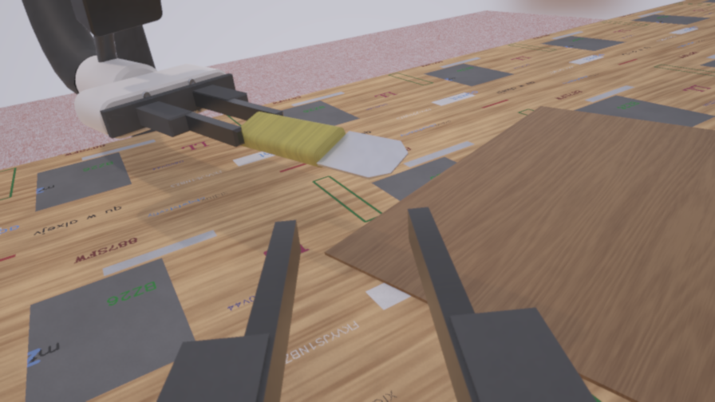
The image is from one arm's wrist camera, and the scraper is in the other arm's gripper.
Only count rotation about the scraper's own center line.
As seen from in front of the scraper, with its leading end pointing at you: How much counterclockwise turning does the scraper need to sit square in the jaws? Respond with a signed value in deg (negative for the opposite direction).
-18
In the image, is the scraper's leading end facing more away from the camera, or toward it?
toward
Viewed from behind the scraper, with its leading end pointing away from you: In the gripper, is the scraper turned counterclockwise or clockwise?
clockwise
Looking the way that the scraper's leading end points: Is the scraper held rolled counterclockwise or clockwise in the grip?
clockwise
